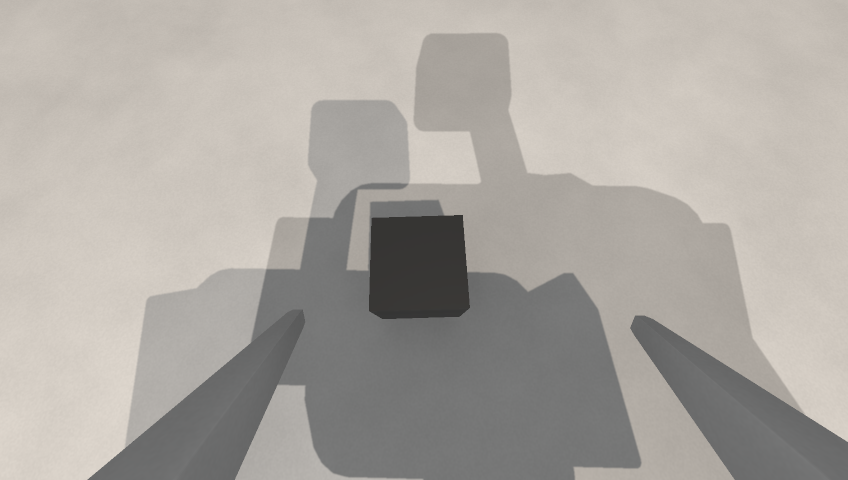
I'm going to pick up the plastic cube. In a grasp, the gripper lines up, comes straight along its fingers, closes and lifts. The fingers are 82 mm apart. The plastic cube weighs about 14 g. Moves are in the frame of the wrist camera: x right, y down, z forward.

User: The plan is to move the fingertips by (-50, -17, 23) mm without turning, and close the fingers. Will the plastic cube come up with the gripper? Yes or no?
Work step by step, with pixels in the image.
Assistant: Open fingertips: (181, 247) and (430, 251)
Their height above the table: 6 mm
Way in: a finger hits the plastic cube at (430, 308).
Answer: No

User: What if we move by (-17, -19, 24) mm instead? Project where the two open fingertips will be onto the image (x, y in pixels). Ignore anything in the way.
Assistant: (281, 239) and (530, 242)

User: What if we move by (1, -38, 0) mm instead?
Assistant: (306, 164) and (635, 168)
